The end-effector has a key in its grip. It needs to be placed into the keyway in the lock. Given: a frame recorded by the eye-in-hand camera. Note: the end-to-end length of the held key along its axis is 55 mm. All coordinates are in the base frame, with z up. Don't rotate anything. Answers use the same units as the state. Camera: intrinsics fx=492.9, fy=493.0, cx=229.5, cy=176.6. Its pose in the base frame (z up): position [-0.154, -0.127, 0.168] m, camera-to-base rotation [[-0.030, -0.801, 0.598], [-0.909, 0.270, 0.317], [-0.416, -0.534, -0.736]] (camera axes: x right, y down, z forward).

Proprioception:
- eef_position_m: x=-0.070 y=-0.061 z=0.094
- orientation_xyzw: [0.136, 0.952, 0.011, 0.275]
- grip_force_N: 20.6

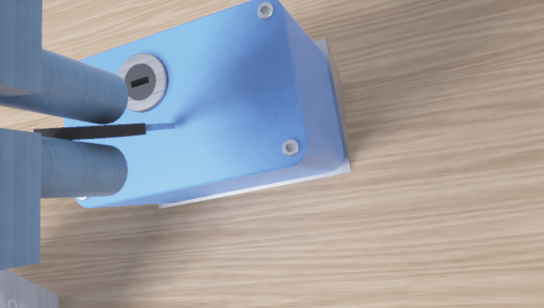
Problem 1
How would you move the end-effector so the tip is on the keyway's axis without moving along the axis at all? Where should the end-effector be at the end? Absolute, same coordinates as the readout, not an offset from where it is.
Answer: x=-0.054 y=-0.053 z=0.103
